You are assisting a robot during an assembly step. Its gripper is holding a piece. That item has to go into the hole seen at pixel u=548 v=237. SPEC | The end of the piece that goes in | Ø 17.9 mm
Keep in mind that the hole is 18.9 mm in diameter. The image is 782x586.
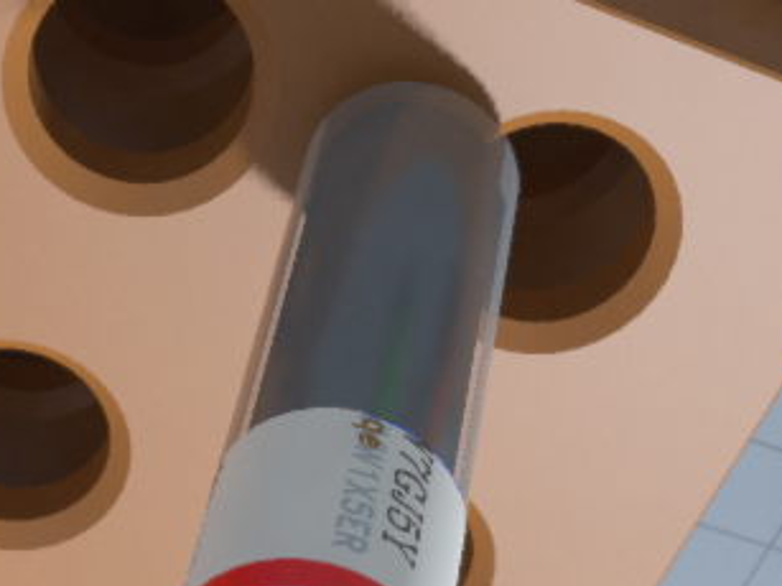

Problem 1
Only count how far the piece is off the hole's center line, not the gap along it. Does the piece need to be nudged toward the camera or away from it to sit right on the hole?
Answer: Away from it

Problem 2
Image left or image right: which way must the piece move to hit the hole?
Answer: Image right

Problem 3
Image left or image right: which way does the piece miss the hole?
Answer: Image left

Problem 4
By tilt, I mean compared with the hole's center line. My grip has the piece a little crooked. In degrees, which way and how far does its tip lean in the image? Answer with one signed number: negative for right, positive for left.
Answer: -10°

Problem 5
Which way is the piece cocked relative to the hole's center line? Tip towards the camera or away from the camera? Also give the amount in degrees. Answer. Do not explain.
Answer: towards, 1°

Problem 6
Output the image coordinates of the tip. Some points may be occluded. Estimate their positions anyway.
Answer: (411, 176)

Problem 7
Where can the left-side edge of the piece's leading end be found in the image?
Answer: (317, 187)

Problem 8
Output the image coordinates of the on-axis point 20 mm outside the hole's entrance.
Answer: (571, 360)

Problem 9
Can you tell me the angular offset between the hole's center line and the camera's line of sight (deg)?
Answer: 29°

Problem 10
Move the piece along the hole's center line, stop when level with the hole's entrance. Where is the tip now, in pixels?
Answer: (410, 168)

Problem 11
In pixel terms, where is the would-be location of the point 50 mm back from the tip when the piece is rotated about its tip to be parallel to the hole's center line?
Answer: (447, 524)
